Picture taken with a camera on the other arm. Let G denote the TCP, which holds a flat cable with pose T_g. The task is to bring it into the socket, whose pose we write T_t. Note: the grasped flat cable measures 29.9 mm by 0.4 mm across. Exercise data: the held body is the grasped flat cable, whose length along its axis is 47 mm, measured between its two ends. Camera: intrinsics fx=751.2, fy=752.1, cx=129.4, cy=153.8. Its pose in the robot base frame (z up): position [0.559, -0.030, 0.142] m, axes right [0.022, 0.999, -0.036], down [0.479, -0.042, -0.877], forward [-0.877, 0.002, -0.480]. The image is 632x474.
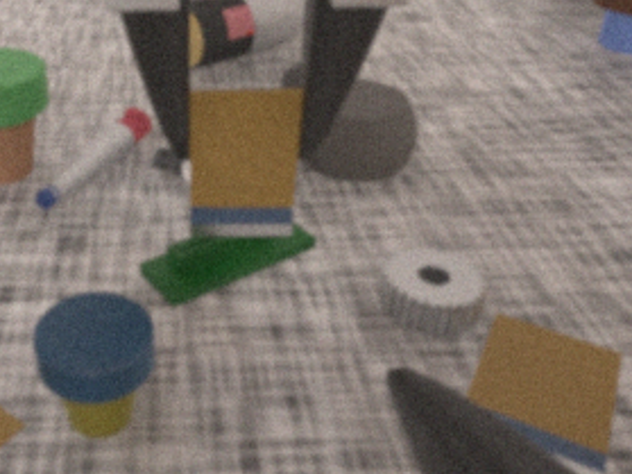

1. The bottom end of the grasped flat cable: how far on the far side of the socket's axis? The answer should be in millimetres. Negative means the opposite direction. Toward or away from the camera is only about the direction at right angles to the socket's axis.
-2
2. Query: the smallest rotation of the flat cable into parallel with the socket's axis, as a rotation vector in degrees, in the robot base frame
[0, 0, 0]
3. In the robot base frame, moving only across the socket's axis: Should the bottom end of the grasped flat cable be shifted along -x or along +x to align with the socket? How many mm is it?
3 mm -x
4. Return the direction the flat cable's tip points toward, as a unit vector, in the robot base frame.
[0.00, 0.00, -1.00]
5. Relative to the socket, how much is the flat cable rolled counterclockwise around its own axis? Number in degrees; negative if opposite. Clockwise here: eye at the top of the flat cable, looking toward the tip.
-34
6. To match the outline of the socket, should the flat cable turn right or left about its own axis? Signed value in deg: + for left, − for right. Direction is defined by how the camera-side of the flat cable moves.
-34
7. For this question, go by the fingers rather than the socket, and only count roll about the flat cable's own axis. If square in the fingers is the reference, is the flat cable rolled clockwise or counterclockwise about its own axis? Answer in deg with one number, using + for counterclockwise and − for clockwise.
0
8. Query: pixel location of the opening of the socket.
(223, 232)
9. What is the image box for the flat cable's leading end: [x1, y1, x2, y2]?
[192, 234, 288, 235]
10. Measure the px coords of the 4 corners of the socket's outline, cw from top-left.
(179, 247), (262, 215), (265, 217), (181, 250)
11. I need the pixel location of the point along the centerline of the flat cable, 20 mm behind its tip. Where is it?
(242, 177)
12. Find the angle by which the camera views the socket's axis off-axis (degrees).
55
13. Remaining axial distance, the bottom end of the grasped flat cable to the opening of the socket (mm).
1 mm
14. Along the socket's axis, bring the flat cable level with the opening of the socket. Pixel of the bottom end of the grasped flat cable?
(240, 237)
